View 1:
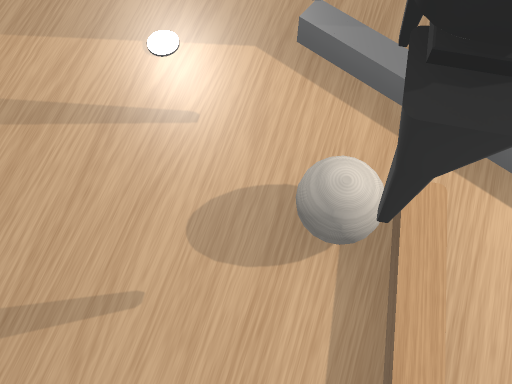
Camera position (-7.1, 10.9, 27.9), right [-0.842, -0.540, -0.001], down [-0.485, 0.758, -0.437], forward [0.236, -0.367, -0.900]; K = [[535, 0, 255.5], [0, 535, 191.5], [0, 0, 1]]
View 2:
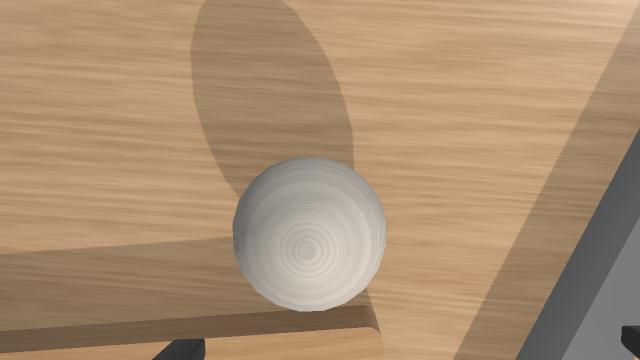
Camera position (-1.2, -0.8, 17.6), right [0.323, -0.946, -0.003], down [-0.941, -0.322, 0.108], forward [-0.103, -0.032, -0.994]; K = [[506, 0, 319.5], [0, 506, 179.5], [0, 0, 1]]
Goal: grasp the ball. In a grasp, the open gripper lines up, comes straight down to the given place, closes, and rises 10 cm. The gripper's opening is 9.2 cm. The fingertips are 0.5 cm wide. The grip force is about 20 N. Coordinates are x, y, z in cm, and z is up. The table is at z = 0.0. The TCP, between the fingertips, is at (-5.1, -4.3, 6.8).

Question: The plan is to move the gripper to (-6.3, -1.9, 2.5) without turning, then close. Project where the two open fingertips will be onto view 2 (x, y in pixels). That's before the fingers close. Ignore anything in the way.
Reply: (151, 298) and (450, 289)

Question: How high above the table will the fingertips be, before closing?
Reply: 2.5 cm

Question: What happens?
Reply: It slips out as the fingers close.

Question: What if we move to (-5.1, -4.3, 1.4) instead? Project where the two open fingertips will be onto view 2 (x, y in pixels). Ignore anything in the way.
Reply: (242, 275) and (524, 267)

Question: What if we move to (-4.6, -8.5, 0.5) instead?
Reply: (365, 294) and (631, 286)

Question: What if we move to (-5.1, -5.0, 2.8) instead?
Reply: (258, 296) and (564, 287)

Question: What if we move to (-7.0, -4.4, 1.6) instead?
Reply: (225, 332) and (507, 324)
